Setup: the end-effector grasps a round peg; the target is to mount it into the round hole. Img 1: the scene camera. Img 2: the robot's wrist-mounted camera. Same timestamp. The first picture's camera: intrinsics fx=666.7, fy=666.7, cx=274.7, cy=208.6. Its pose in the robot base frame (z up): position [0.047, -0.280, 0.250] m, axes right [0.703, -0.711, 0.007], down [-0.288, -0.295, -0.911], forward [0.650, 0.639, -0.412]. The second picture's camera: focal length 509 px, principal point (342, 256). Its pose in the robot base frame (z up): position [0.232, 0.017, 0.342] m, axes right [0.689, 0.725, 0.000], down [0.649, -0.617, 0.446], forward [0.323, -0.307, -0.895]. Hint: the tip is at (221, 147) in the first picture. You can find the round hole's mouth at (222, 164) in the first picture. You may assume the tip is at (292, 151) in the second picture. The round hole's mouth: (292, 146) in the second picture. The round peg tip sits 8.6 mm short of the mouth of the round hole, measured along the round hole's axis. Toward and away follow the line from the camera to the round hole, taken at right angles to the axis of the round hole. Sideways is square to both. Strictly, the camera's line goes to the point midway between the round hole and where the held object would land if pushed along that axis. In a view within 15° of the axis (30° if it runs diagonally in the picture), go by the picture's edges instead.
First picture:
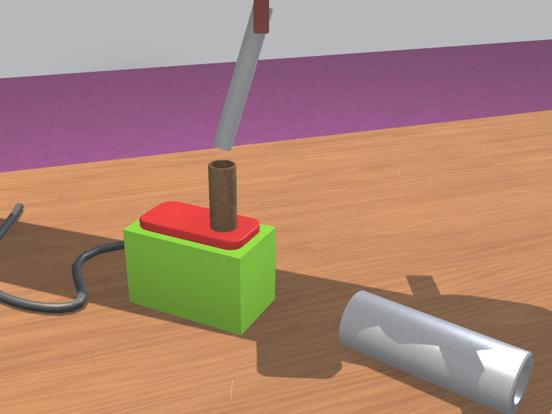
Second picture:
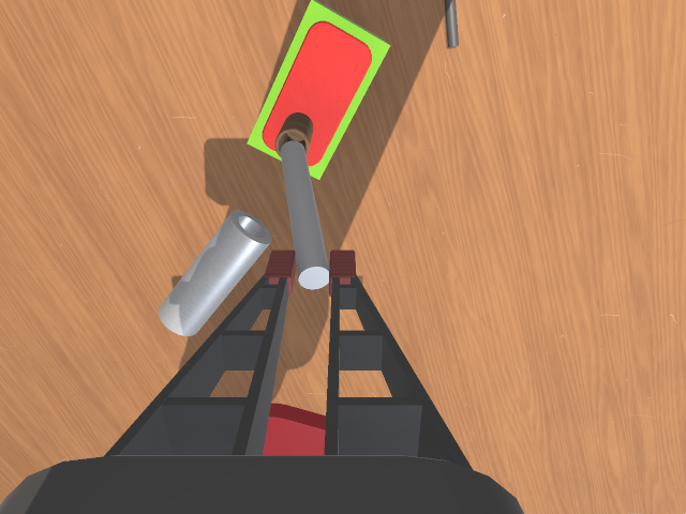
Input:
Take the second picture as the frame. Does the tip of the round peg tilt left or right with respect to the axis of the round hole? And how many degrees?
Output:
left, 15.0 deg

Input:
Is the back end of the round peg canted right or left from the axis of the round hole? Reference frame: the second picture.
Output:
right

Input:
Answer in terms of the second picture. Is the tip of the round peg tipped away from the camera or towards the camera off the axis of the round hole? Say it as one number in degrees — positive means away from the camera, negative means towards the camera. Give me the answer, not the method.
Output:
-12.9

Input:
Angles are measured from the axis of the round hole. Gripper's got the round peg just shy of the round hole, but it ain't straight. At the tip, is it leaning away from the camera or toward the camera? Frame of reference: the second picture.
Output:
Toward

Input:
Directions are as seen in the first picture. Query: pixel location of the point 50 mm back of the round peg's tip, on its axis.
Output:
(250, 51)

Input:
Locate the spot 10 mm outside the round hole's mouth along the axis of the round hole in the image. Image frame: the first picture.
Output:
(221, 145)

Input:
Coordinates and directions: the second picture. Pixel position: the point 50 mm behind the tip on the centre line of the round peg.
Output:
(306, 231)

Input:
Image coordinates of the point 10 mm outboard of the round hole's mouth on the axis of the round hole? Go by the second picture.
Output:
(289, 152)

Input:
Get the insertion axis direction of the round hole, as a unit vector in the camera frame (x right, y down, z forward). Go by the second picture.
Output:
[0.00, -0.45, 0.90]

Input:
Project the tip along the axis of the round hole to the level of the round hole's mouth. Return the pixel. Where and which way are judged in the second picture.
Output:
(294, 146)

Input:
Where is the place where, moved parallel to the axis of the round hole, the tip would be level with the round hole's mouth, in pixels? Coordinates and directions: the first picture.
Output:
(222, 163)
